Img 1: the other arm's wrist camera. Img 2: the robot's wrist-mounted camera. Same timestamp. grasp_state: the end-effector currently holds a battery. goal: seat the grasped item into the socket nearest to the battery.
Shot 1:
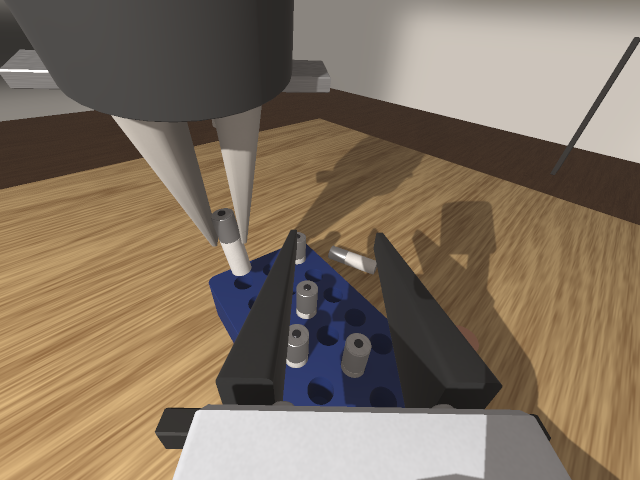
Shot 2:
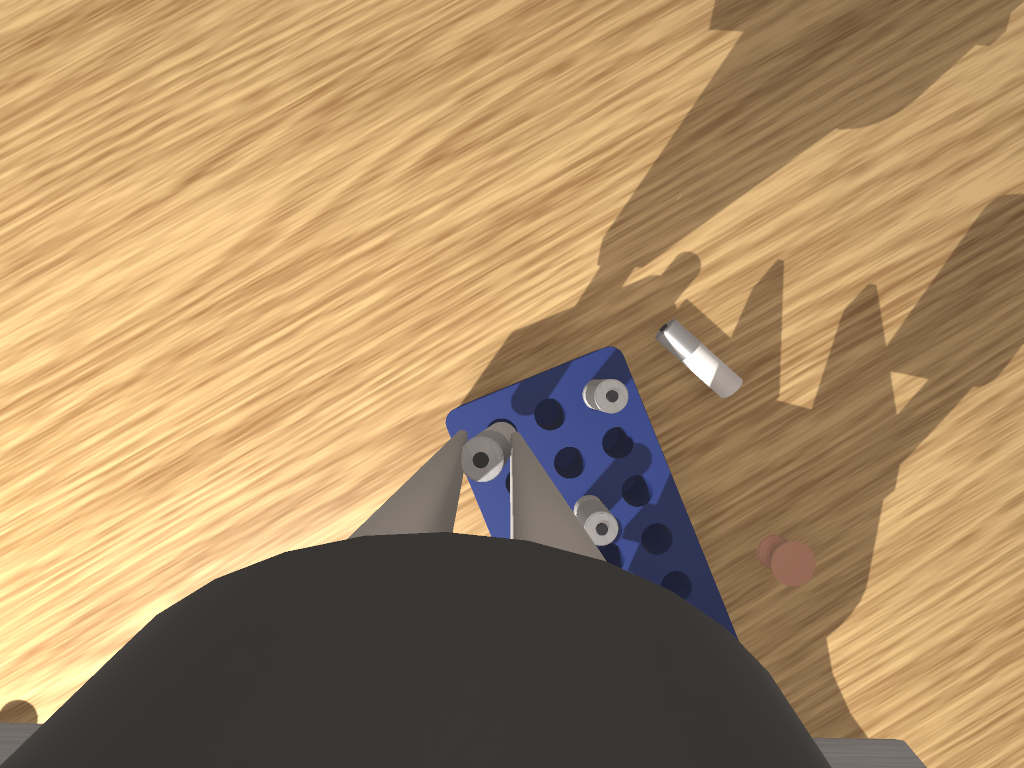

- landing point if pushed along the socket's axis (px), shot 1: [244, 282]
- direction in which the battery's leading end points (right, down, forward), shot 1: [0.07, 0.76, 0.64]
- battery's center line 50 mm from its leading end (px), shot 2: [481, 459]
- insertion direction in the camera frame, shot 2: [-0.02, 0.00, 1.00]
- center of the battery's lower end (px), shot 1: [241, 269]
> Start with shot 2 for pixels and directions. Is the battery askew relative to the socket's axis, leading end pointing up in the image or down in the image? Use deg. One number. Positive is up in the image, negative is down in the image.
-0.1
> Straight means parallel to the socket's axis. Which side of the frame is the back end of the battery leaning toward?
Left
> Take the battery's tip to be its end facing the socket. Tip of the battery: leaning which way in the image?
Right
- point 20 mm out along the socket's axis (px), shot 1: [240, 263]
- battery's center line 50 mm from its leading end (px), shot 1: [221, 214]
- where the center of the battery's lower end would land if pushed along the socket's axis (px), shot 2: [501, 434]
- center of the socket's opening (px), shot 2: [501, 434]
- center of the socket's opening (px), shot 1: [244, 282]
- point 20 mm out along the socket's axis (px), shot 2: [501, 440]
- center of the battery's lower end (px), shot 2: [501, 438]
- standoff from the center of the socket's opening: 13.9 mm
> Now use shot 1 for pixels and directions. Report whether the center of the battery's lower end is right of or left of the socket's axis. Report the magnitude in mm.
right, 0.1 mm
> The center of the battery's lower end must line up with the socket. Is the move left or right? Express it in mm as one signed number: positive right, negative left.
-0.1
